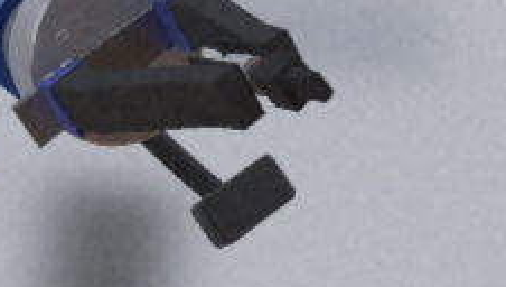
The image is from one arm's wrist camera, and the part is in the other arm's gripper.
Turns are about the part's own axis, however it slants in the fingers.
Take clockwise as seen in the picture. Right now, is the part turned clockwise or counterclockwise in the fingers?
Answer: Counterclockwise
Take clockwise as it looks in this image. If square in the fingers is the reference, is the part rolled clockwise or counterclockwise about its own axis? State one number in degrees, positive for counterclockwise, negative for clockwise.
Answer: 10
